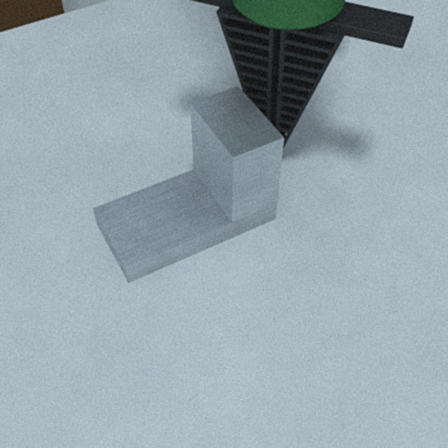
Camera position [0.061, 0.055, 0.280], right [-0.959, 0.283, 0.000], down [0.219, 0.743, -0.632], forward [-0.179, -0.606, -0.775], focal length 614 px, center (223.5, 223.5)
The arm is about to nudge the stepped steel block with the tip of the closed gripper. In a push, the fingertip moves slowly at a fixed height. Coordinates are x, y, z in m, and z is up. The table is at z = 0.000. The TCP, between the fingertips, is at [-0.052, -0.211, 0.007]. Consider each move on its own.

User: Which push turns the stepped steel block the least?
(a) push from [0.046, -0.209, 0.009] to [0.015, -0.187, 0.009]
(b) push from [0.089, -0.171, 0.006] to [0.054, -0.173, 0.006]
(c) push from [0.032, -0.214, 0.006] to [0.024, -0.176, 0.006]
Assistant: (b)
